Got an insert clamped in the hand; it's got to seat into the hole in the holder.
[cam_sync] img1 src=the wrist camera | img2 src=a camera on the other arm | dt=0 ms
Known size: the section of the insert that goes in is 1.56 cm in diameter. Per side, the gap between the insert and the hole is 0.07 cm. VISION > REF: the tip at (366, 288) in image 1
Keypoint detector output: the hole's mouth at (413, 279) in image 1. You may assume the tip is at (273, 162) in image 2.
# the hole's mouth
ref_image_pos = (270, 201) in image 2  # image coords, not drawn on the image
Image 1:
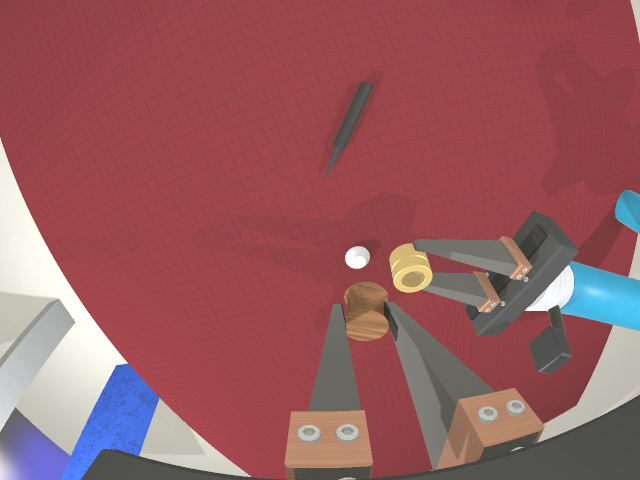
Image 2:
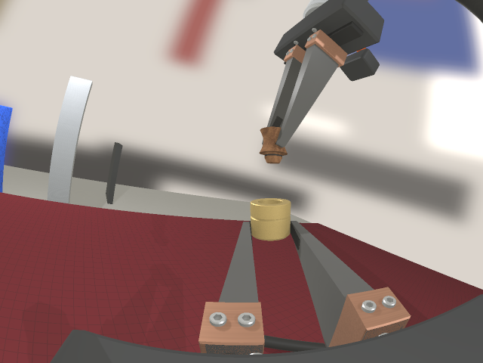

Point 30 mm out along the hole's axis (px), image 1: (421, 314)
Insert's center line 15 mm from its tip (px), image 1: (365, 307)
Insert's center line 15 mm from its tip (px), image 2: (273, 145)
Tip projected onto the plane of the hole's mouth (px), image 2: (273, 192)
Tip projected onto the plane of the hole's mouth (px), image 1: (363, 258)

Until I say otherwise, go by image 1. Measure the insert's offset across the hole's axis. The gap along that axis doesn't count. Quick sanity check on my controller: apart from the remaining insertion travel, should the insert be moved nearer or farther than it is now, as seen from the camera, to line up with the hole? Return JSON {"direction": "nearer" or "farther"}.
{"direction": "farther"}

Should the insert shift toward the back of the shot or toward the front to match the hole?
Toward the back

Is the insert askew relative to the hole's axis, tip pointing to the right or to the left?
Right

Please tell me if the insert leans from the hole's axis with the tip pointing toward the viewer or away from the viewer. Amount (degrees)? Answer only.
8.1° away

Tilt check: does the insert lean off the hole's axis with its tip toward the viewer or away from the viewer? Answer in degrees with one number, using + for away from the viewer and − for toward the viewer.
8.1

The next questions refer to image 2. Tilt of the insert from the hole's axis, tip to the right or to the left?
Left

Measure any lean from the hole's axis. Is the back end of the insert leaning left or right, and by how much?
Right, 2.7°

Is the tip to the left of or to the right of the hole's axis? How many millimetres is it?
2.2 mm right

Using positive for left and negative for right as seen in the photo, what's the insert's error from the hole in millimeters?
-2.2 mm
